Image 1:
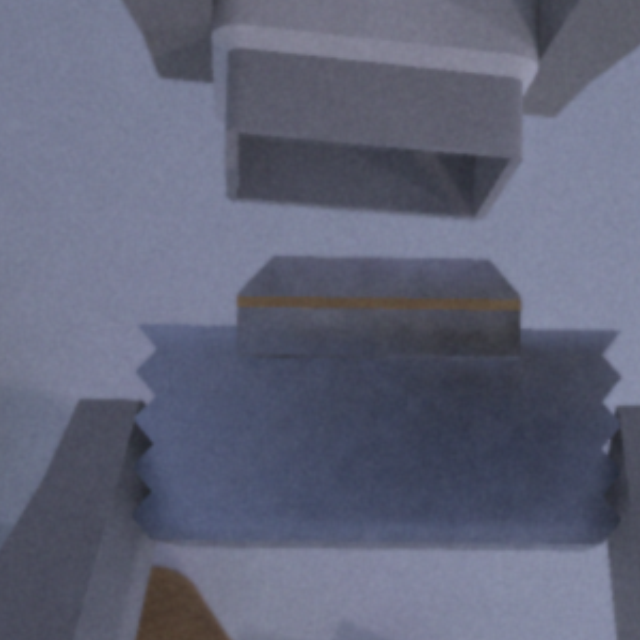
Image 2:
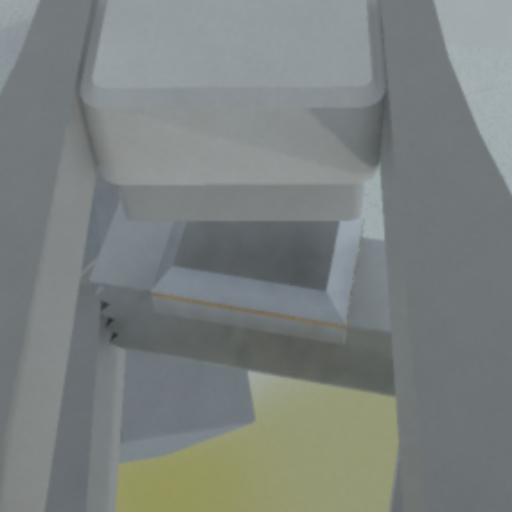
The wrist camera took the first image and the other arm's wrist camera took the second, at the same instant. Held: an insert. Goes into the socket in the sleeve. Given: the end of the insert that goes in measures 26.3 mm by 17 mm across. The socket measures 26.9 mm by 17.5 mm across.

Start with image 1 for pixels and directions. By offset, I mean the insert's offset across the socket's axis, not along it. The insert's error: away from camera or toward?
Toward the camera.
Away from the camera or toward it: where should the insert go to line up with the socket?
Away from it
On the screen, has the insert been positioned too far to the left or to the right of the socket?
It has been positioned too far to the right.
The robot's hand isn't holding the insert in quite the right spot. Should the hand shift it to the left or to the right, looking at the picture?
It should shift it to the left.
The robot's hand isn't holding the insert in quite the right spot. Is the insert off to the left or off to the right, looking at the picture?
It's off to the right.
